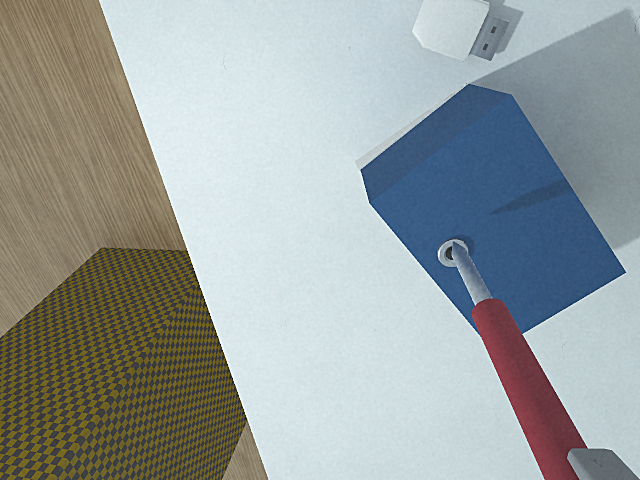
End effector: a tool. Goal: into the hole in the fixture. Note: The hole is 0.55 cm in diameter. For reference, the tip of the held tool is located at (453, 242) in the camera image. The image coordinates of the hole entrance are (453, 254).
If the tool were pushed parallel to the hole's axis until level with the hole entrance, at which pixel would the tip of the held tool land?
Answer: (448, 234)

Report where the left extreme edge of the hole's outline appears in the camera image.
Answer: (446, 253)

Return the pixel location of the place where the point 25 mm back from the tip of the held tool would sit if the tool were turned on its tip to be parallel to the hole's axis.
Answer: (476, 277)

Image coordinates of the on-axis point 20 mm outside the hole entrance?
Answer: (470, 280)

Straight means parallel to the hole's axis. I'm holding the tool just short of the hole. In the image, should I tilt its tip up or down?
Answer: Down

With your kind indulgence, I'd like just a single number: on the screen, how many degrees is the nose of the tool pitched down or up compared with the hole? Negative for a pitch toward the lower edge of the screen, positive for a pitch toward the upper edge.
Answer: +5°

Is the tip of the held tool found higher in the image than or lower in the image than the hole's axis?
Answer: Higher

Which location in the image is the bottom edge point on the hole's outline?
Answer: (452, 260)

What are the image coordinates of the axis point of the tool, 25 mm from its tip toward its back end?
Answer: (474, 284)
